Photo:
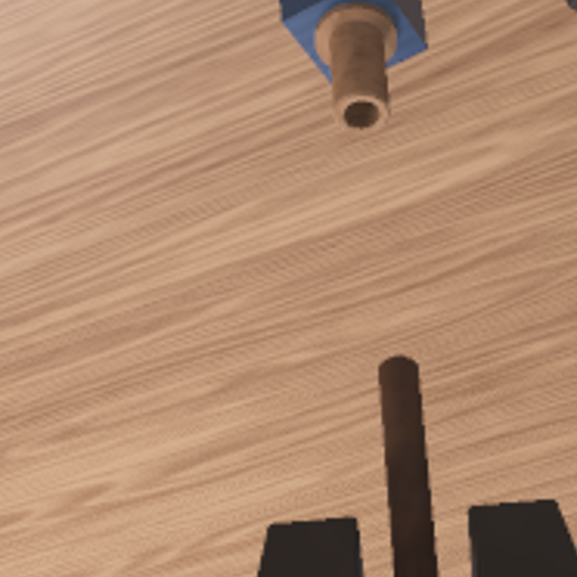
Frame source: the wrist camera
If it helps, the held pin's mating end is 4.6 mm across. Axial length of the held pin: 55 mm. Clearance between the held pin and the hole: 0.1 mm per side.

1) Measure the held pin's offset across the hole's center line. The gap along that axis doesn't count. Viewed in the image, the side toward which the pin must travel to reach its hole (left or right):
Left
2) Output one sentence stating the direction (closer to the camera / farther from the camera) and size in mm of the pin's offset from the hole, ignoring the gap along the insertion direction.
The pin is 4.8 mm closer to the camera.
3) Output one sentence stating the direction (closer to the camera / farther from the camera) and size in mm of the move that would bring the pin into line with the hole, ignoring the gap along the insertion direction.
Move it 4.8 mm farther from the camera.
